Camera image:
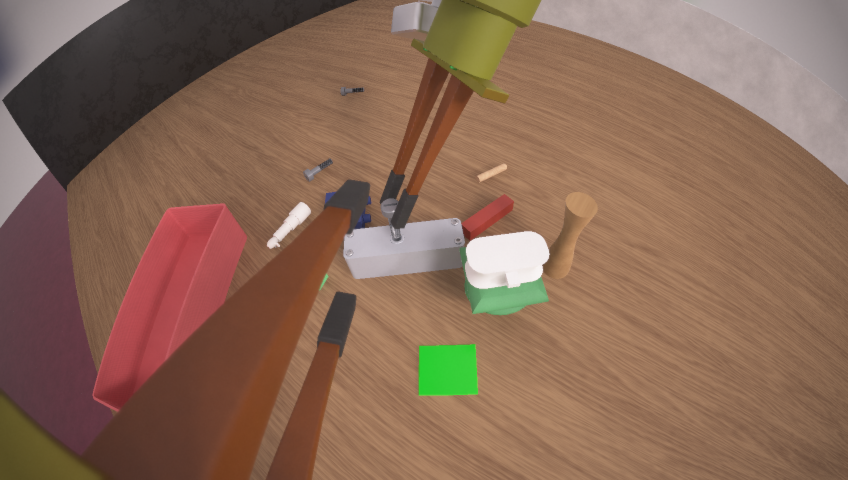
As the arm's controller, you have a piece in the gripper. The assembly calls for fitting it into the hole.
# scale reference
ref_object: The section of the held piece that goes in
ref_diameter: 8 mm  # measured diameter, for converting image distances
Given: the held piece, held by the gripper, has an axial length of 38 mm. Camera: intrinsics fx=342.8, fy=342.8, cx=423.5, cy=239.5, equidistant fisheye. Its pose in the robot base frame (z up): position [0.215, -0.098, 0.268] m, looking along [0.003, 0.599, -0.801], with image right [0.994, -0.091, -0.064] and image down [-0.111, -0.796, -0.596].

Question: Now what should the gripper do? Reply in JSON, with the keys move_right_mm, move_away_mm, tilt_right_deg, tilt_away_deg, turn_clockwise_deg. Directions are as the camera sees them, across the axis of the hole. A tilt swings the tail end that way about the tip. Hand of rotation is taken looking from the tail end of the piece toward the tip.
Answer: {"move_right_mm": 0.0, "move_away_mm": 0.0, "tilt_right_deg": 0, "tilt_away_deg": 0, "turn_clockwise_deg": 0}

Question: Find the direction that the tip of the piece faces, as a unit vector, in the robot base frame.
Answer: [0.00, 0.00, -1.00]

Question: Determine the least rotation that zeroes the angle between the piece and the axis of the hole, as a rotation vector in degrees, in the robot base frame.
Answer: [0, 0, 0]

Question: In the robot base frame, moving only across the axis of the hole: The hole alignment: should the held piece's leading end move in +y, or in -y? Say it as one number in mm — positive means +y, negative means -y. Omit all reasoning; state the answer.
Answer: 0.0
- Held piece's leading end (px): [396, 235]
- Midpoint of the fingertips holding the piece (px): [391, 214]
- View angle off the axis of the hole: 38°
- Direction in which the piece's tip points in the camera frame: [0.06, 0.60, 0.80]
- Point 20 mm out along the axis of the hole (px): [393, 222]
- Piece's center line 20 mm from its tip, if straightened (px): [393, 219]
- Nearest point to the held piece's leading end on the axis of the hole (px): [396, 235]
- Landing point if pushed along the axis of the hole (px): [396, 237]
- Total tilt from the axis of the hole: 0°
